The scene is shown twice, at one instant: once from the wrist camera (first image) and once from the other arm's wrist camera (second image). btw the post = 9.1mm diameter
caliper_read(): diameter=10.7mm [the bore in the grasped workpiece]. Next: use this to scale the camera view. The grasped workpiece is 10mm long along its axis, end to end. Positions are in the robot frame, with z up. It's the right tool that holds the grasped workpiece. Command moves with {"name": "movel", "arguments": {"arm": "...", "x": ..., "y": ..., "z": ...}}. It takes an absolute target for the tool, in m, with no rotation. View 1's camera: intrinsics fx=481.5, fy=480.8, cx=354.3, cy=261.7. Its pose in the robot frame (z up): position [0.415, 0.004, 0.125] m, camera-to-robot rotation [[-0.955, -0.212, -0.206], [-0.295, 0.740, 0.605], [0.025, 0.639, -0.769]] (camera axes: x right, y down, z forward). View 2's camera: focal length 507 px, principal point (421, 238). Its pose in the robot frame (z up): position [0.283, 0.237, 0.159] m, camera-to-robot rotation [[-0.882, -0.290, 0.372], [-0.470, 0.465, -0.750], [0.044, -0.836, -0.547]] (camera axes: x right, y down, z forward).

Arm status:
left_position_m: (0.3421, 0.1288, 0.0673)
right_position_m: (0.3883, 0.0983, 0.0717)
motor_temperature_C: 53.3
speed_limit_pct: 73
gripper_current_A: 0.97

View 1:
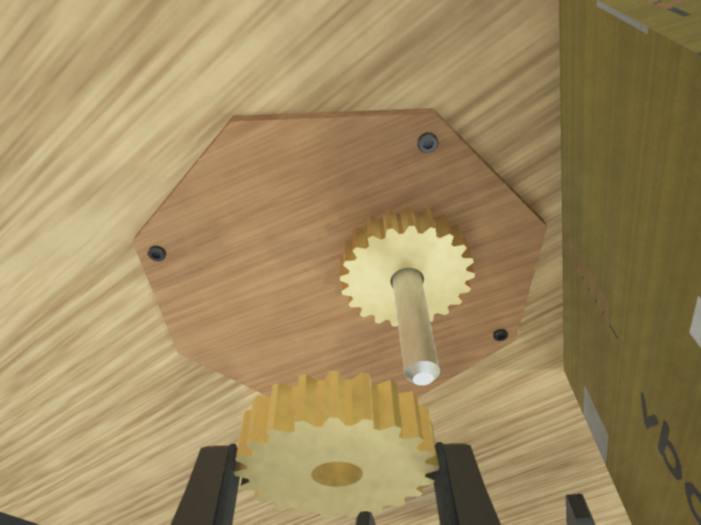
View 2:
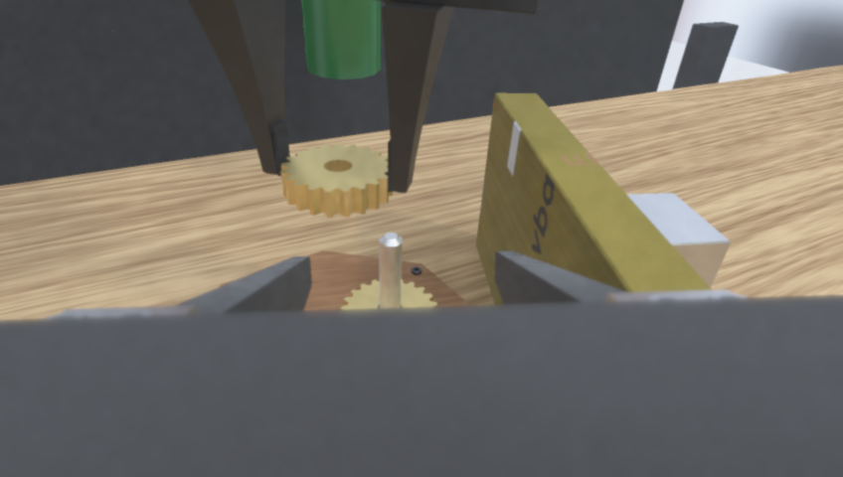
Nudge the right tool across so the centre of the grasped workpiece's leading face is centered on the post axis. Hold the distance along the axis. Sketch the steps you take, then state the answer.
Now at (0.3883, 0.0983, 0.0717)
Move by (-0.0214, -0.0032, 0.0000)
x: 0.3883 - 0.0214 = 0.3669
y: 0.0983 - 0.0032 = 0.0951
z: 0.0717 + 0.0000 = 0.0717
So: {"name": "movel", "arguments": {"arm": "right", "x": 0.3669, "y": 0.0951, "z": 0.0717}}
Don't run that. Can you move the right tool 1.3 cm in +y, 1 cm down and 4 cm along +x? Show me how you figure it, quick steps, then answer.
Now at (0.3883, 0.0983, 0.0717)
Move by (0.0400, 0.0130, -0.0100)
x: 0.3883 + 0.0400 = 0.4283
y: 0.0983 + 0.0130 = 0.1113
z: 0.0717 - 0.0100 = 0.0617
So: {"name": "movel", "arguments": {"arm": "right", "x": 0.4283, "y": 0.1113, "z": 0.0617}}
